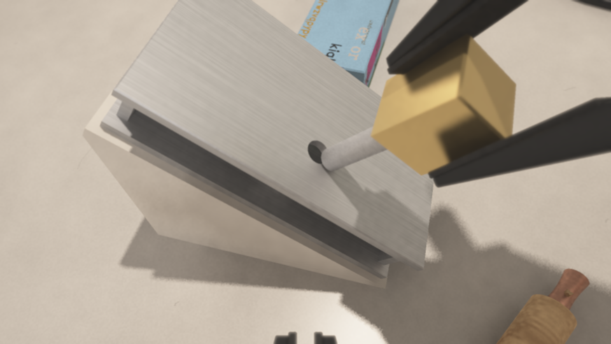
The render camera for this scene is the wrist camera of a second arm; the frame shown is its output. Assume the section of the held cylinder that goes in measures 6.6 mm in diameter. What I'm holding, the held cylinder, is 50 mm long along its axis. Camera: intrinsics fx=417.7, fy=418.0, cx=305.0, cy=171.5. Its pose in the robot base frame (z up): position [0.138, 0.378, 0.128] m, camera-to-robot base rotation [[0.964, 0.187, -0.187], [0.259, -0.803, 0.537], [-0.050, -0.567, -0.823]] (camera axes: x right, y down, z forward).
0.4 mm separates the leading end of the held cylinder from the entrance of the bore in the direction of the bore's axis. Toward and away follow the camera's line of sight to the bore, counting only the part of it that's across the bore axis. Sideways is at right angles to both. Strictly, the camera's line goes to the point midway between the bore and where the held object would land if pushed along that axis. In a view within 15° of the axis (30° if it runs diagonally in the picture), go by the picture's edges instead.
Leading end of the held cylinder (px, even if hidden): (329, 160)
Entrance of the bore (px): (318, 152)
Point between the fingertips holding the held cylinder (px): (423, 121)
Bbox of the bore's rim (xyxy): [307, 140, 328, 163]
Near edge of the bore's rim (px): (310, 157)
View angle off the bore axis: 43°
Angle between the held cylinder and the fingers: 6°
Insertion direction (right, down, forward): [-0.54, 0.34, 0.77]
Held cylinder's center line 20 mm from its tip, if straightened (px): (376, 130)
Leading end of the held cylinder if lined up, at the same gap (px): (319, 151)
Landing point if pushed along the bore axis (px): (328, 160)

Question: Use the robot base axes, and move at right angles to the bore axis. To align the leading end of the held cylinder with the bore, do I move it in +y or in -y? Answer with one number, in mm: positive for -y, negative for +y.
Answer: -0.7

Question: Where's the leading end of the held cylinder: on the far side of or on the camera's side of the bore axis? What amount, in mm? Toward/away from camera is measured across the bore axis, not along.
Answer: 1.4 mm to the far side

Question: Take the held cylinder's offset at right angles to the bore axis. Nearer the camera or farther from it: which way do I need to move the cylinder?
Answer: Nearer the camera.

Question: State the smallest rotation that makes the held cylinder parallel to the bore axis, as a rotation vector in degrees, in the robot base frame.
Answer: [-3, -4, 2]

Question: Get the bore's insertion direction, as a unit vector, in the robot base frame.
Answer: [-0.60, 0.00, -0.80]

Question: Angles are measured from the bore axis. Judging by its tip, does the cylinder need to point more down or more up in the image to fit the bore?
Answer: down

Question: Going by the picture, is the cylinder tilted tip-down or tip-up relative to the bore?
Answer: tip-up
